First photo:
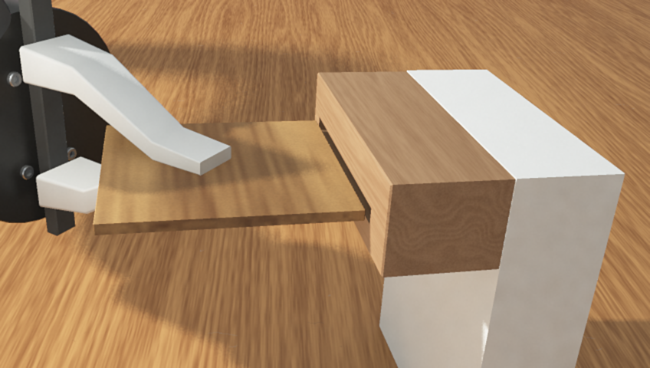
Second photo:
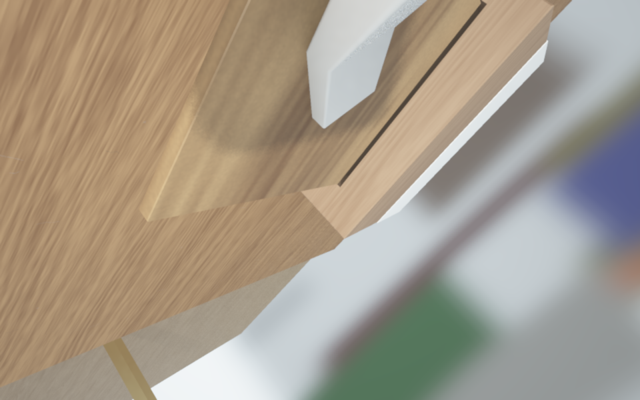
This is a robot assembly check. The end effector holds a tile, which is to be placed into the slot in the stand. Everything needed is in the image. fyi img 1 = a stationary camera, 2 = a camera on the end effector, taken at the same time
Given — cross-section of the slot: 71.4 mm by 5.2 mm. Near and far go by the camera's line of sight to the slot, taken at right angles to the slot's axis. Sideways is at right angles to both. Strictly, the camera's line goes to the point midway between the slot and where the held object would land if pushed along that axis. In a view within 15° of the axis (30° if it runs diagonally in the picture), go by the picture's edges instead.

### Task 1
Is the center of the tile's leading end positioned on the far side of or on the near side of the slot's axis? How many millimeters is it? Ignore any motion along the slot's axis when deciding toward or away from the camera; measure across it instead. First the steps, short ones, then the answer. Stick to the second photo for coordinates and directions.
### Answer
The second photo: leading end at (395, 103), slot at (396, 104)
The first photo: leading end at (337, 164), slot at (341, 163)
Let g be the gap along the axis, d the offset away from the second photo's camera, and s the offset downward in the second photo
s ≈ 0.0 mm
In the second photo it looks 0.5 mm out along the axis: 0.34 g + 0.94 d = 0.5
In the first photo it looks 1.3 mm out along the axis: 0.97 g + 0.02 d - 0.23 s = 1.3
Solving: g = 1.3 mm, d = 0.0 mm
Final answer: 0.0 mm
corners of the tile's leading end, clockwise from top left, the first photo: (316, 120), (365, 210), (364, 220), (315, 128)
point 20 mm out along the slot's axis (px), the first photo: (280, 166)
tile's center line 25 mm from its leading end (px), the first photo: (260, 167)
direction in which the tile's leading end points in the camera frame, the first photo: [0.98, -0.04, 0.21]
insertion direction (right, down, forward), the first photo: [0.98, -0.04, 0.21]
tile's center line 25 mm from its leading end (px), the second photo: (363, 93)
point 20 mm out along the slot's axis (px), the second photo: (373, 96)
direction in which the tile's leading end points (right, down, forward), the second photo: [0.51, -0.14, 0.85]
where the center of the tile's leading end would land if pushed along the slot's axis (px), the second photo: (396, 104)
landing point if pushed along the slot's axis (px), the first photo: (341, 164)
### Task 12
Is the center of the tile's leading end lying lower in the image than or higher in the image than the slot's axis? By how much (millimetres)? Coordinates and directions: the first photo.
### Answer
0.1 mm lower
